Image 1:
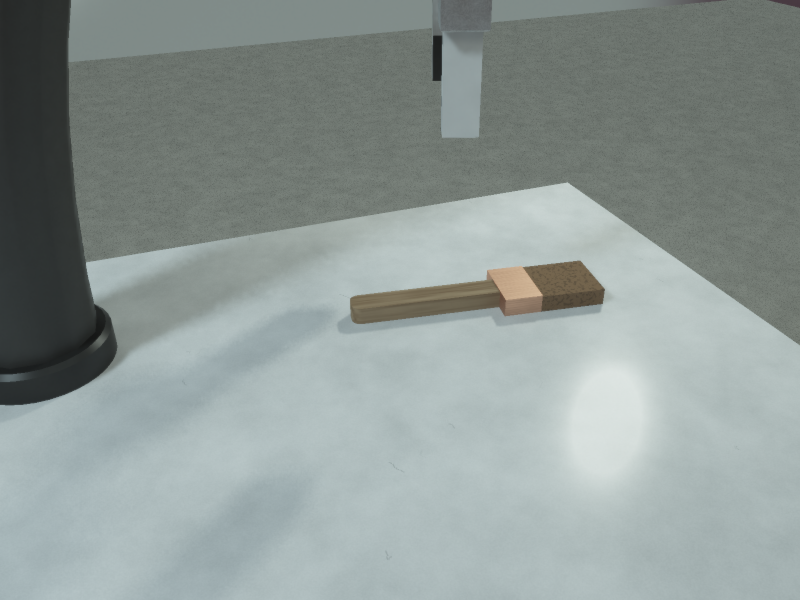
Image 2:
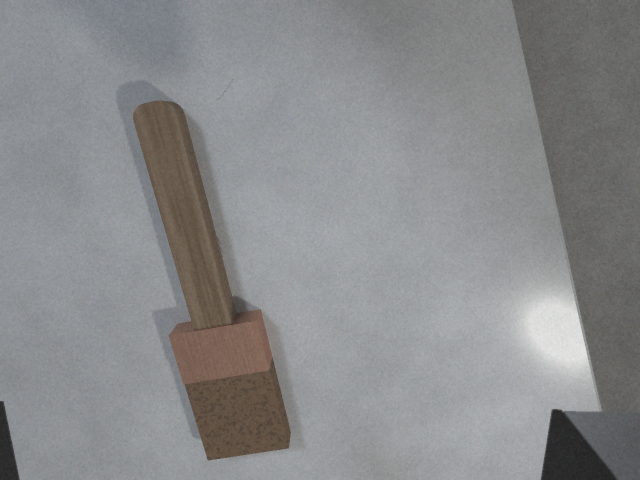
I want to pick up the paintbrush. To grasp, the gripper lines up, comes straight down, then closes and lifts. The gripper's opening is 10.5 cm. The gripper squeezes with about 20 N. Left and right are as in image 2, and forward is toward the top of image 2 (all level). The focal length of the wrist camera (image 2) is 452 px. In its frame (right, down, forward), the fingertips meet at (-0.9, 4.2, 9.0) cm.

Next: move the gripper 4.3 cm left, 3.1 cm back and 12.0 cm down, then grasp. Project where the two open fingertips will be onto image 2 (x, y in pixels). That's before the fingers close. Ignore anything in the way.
(106, 322) and (327, 325)

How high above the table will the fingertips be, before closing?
0.7 cm

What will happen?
It's held firmly, and lifts cleanly.
